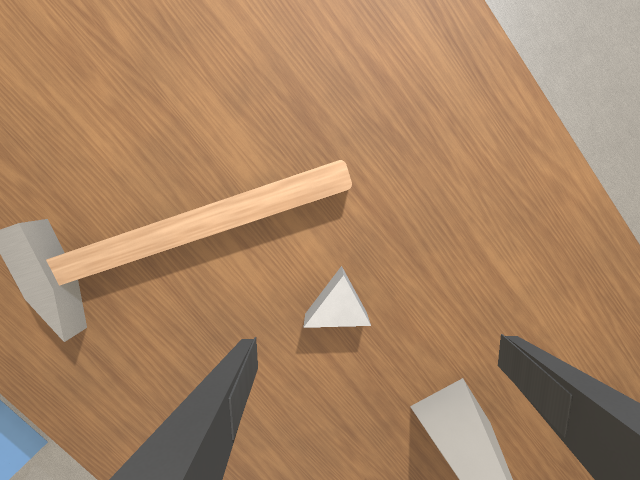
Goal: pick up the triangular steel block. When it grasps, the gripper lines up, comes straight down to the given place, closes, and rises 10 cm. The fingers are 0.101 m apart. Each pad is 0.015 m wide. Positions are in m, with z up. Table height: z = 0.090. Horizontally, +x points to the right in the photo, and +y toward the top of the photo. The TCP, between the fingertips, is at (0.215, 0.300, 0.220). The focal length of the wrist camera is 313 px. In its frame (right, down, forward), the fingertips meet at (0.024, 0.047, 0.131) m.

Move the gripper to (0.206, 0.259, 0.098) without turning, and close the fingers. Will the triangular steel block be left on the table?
No

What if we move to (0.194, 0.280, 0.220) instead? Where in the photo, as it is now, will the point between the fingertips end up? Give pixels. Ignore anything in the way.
(327, 393)

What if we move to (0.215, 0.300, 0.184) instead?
(365, 314)

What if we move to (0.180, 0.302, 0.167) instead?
(303, 298)
